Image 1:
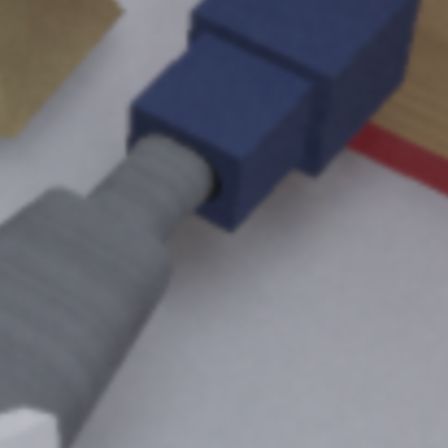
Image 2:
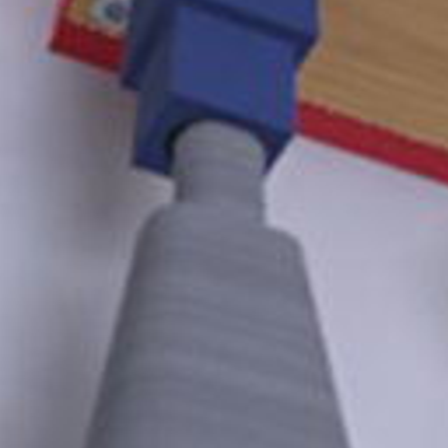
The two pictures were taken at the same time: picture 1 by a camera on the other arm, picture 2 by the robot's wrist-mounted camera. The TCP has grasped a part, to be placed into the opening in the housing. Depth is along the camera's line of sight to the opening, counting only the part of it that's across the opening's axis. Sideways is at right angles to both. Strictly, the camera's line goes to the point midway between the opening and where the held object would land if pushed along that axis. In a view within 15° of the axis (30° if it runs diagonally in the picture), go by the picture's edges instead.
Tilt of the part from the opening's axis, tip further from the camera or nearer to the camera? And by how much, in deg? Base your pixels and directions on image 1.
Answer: further, 1 degree
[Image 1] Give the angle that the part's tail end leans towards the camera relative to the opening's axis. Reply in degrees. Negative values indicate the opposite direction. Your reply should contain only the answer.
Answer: 1
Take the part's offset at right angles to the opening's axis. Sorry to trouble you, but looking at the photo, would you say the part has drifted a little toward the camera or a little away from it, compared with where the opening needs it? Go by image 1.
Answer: toward
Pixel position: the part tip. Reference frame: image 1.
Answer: (176, 165)
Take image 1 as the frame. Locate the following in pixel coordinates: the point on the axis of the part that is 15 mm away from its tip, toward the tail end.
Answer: (95, 252)
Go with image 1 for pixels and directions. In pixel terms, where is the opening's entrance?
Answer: (181, 168)
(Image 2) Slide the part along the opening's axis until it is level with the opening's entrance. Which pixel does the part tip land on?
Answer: (219, 139)
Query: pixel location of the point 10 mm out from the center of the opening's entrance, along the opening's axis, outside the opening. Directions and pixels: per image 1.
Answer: (126, 224)
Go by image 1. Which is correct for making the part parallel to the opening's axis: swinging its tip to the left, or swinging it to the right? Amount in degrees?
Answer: right, 1 degree
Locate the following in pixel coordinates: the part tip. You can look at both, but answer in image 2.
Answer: (219, 149)
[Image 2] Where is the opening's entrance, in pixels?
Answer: (210, 150)
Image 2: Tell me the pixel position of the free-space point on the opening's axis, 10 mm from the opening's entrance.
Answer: (207, 221)
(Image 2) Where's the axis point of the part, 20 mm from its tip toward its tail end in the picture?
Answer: (218, 305)
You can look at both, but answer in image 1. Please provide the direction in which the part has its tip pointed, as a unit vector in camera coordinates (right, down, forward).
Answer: [0.57, -0.55, 0.61]
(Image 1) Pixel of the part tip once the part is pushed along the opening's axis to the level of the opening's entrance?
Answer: (183, 157)
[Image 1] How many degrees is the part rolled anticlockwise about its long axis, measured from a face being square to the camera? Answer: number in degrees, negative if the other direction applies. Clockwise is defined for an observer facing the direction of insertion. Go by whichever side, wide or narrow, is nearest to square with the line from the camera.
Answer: 24
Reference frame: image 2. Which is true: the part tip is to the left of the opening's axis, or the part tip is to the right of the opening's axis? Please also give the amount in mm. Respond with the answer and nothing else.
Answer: right, 0.8 mm
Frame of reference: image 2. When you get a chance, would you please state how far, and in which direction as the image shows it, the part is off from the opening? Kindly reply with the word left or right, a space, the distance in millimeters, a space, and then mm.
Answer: right 0.8 mm
